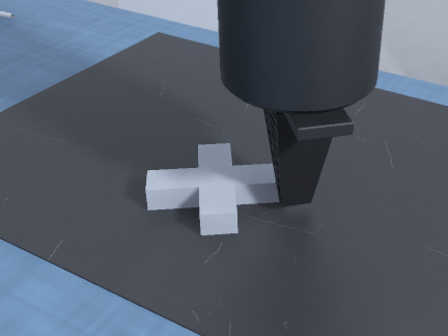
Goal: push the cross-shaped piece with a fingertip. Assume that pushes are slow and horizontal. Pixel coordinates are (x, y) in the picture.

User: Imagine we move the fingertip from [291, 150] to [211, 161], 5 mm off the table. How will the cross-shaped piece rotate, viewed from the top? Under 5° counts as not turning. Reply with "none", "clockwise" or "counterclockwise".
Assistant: counterclockwise
